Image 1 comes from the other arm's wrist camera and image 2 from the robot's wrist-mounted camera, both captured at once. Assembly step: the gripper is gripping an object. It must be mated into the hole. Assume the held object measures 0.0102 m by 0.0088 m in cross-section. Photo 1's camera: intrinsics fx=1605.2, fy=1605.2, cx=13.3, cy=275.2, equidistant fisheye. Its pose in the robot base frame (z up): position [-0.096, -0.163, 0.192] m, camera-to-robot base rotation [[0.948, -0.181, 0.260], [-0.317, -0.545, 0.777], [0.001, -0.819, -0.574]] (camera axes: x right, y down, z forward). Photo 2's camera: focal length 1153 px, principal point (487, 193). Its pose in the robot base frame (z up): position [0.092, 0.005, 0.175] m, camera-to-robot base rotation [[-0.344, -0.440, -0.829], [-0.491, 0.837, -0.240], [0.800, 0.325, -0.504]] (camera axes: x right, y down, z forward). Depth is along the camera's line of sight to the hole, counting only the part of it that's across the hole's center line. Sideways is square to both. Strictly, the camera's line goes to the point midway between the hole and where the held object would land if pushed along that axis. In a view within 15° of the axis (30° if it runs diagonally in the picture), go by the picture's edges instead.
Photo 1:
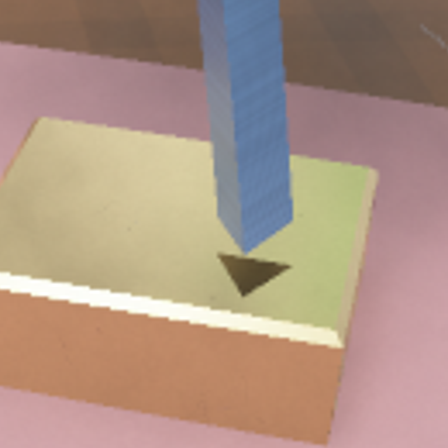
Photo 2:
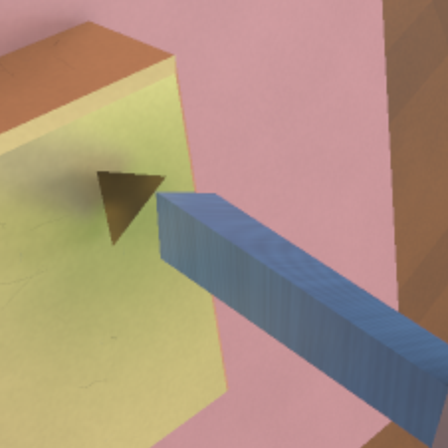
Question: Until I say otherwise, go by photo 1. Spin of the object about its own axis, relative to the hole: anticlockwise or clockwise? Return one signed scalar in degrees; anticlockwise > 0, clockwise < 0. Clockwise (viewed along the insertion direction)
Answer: 0

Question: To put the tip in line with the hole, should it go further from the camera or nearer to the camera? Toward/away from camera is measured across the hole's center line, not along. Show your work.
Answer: Photo 1: tip at (252, 234), hole at (250, 271)
Photo 2: tip at (174, 212), hole at (126, 198)
Let g be the gap along the axis, d the offset away from photo 1's camera, and s the offset to the right in photo 1
s ≈ -0.3 mm
In photo 1 it looks 4.9 mm out along the axis: 0.82 g + 0.57 d = 4.9
In photo 2 it looks 5.7 mm out along the axis: 0.69 g - 0.42 d - 0.59 s = 5.7
Solving: g = 7.1 mm, d = -1.6 mm
Answer: Further

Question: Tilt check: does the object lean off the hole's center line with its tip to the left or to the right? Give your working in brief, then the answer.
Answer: Tip at (252, 234)
30 mm back along its center line: (235, 26)
If it were straight, that would be at (271, 29)
The difference has a component of 36.5 px to the left
At about 8.18 px/mm, that's 36.5 / 8.18 = 4.5 mm
Its tail end leans asin(4.5 / 30) = 9° that way, so its tip points to the right
Answer: Right
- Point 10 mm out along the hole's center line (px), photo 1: (257, 208)
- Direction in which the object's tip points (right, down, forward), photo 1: [0.14, 0.83, 0.53]
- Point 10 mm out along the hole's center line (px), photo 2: (180, 226)
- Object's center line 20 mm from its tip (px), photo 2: (295, 293)
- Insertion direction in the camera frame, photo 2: [-0.80, -0.32, 0.50]
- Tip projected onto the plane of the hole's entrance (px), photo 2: (136, 193)
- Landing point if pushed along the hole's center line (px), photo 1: (247, 277)

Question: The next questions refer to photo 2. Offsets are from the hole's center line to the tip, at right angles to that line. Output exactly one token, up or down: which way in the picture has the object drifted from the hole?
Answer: up

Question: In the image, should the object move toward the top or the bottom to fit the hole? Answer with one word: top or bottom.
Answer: bottom
